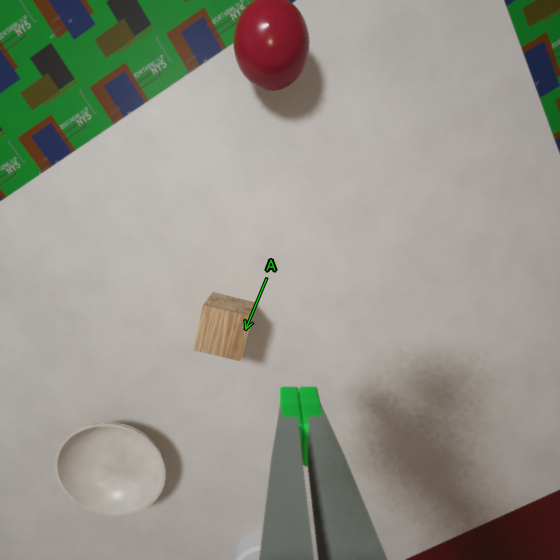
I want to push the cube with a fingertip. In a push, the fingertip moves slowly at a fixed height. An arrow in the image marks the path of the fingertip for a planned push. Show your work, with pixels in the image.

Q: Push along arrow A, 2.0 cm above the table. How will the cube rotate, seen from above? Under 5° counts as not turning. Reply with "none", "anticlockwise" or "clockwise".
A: Center of mass: (226, 324)
Path: (266, 278) to (245, 329)
Looking along the push, its line passes 1.8 cm left of the center of mass.
Pushing on the left turns it clockwise.
Answer: clockwise
